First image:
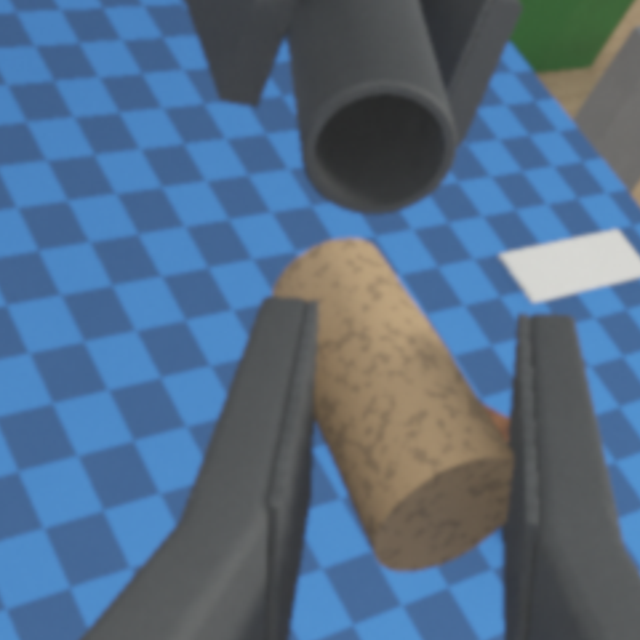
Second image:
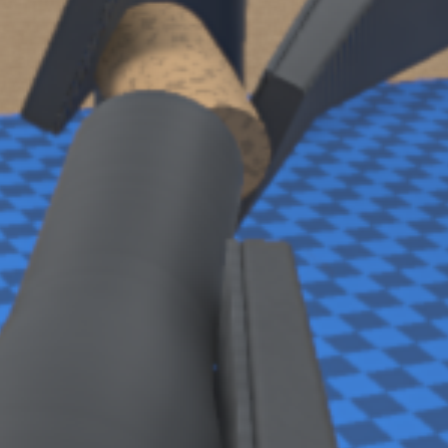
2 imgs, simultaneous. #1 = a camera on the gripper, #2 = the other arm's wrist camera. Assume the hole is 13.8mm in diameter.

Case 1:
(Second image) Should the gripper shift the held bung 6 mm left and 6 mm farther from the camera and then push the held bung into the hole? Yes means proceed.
No. That move goes the wrong way. Tilt the held bung's back end 20° right and 8° closer to the camera, pivoting on its tip. Move the held bung 6 mm left and 6 mm closer to the camera. Then guide it straight in.
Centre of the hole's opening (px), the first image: (380, 150)
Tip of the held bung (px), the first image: (326, 281)
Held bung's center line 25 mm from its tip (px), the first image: (439, 492)
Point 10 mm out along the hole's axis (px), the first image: (391, 205)
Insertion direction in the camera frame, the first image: [-0.15, -0.41, 0.90]
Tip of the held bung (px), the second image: (217, 157)
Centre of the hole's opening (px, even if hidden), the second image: (156, 166)
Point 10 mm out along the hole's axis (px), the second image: (169, 117)
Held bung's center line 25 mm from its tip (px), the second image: (157, 67)
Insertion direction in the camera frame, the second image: [-0.14, 0.29, -0.95]
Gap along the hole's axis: 15 mm
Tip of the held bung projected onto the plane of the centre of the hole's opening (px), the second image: (201, 236)
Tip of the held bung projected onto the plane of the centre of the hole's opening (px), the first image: (314, 192)
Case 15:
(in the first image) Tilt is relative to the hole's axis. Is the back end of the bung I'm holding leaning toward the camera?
No.
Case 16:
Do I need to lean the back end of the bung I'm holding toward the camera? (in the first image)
Yes.
